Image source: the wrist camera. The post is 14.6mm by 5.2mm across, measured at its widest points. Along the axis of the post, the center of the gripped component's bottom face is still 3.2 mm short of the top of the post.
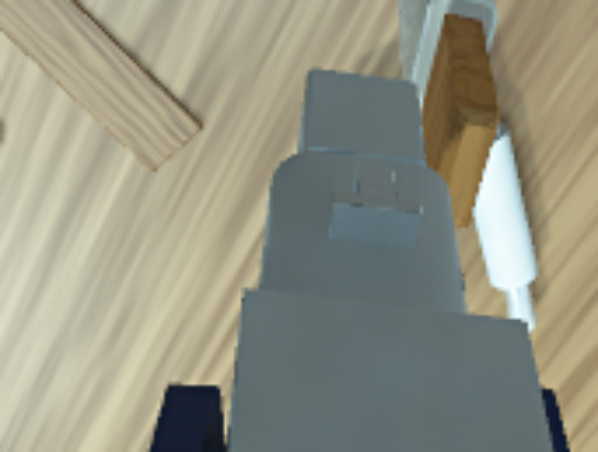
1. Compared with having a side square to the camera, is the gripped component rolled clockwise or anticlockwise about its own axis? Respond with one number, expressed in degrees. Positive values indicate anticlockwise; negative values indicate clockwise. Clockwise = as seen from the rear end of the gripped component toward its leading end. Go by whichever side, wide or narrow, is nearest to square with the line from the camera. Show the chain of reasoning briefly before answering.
Across its leading end, its midline runs from (295, 156) to (401, 170)
Square to the camera, that would run from (295, 165) to (402, 162)
So it's rolled about 10° clockwise
Answer: -10
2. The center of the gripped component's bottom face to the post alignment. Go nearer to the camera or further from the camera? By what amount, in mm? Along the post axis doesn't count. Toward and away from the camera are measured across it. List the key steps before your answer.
Leading end at (348, 163), post at (463, 174)
Gap along the axis ≈ 3.2 mm
Pushed straight on, it lands at (349, 150)
Its miss has a component of 30.8 px nearer to the camera
Scale that way ≈ 8.11 px/mm
Offset = 30.8 / 8.11 = 3.8 mm
Answer: Further, 3.8 mm
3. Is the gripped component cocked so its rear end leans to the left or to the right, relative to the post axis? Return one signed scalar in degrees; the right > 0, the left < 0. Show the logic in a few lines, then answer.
Leading end at (348, 163)
30 mm back along its center line: (353, 322)
If it were straight, that would be at (344, 312)
The difference has a component of 8.1 px to the right
At about 10.76 px/mm, that's 8.1 / 10.76 = 0.8 mm
Its rear end leans asin(0.8 / 30) = 2° that way, so its leading end points to the left
Answer: 2
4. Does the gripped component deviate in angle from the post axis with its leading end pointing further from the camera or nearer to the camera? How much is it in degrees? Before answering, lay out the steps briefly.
If it were straight, the gripped component would be seen about 26° from end-on
It's seen about 29° from end-on
Its rear end leans 29 - 26 = 3° further from the camera, so its leading end points nearer to the camera
Answer: Nearer, 3°
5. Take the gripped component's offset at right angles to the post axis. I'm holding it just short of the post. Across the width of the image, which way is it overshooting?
To the left.
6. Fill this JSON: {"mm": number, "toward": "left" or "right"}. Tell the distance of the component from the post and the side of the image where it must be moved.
{"mm": 12.8, "toward": "right"}
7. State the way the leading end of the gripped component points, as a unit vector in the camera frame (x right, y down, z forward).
[-0.02, -0.67, 0.74]
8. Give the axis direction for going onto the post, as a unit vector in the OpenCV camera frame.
[0.01, -0.64, 0.77]
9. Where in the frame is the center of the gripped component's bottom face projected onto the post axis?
(464, 187)
